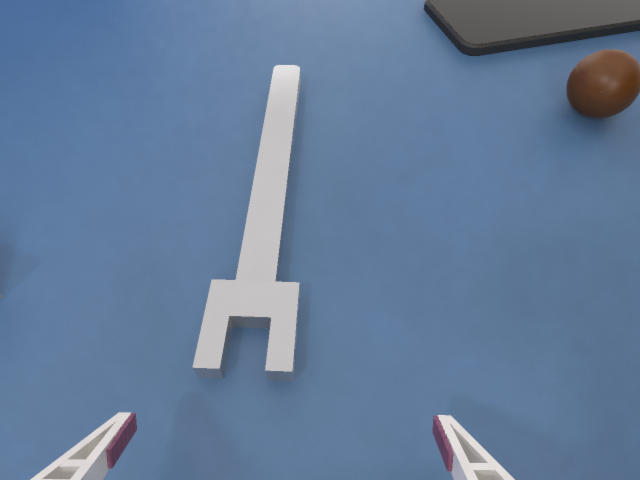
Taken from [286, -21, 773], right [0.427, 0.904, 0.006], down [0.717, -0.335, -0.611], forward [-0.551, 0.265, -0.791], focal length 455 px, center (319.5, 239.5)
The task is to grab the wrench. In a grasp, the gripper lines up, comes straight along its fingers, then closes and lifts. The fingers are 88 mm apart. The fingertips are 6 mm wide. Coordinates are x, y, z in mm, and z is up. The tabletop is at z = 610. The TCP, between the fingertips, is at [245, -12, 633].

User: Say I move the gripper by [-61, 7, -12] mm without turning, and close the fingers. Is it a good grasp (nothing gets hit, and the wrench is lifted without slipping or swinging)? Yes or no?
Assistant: No

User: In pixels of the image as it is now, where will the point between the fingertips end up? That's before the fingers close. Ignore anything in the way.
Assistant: [244, 279]

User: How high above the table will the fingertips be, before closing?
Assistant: 11 mm

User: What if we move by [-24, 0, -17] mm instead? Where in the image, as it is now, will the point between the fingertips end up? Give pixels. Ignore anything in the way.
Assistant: [261, 373]

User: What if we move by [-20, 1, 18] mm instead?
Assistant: [257, 337]

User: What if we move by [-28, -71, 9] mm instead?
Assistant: [4, 428]

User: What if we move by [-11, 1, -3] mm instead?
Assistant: [275, 390]

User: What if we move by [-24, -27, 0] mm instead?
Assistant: [175, 386]
